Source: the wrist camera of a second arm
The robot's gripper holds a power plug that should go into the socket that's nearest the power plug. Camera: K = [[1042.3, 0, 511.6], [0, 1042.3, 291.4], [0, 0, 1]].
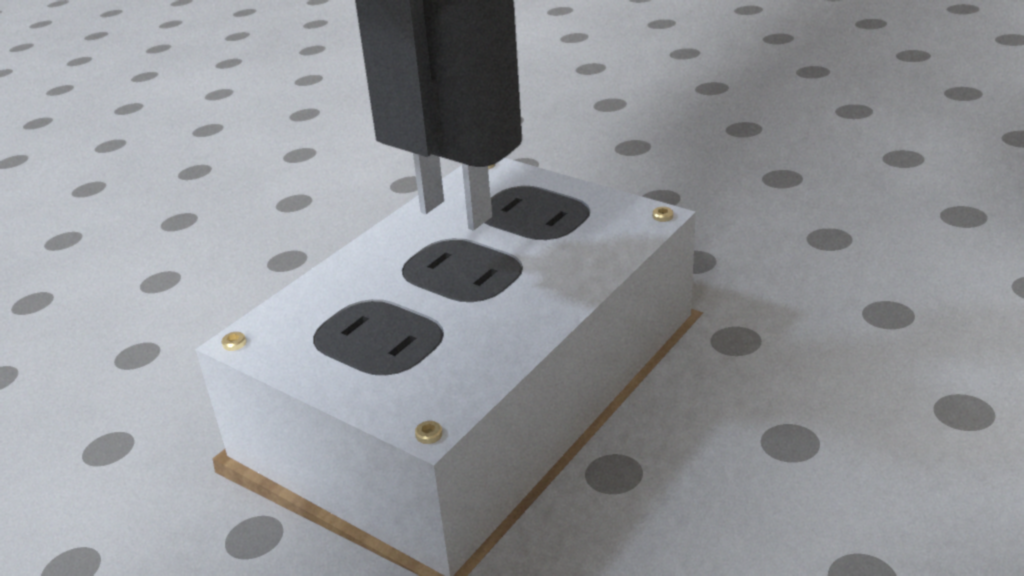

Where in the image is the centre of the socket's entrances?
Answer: [462, 268]

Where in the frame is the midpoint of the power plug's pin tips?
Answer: [456, 216]

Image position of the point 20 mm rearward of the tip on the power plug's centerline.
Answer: [447, 130]

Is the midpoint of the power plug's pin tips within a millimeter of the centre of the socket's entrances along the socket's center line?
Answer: No

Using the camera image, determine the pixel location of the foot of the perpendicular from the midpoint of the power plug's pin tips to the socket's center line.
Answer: [456, 216]

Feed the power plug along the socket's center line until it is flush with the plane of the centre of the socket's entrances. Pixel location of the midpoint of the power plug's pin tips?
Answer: [461, 268]

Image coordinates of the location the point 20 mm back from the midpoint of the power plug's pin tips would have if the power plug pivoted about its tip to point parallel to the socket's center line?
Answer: [446, 130]

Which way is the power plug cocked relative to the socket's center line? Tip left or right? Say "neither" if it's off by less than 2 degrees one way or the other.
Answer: neither

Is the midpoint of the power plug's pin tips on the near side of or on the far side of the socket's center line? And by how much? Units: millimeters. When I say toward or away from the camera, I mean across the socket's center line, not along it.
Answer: 0.0 mm

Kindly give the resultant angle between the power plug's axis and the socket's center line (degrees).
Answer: 0
